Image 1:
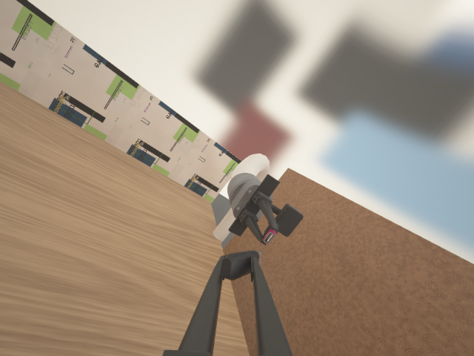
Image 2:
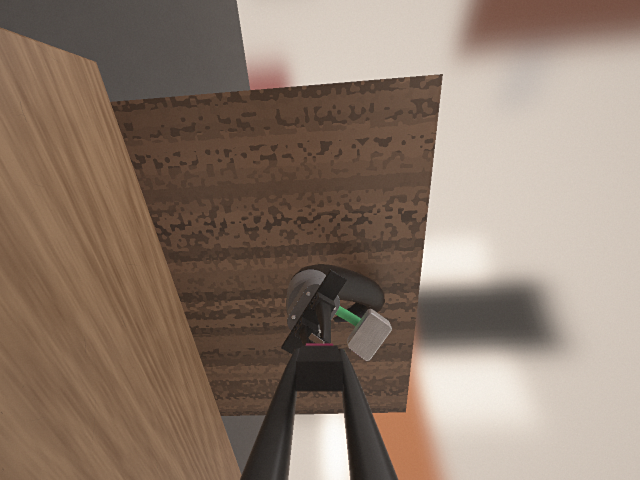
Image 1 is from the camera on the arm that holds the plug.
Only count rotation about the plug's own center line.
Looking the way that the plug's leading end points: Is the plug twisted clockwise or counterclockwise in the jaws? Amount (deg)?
7° clockwise

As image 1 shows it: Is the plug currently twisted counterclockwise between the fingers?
No

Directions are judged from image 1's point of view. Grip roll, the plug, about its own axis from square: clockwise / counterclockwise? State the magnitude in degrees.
7° clockwise
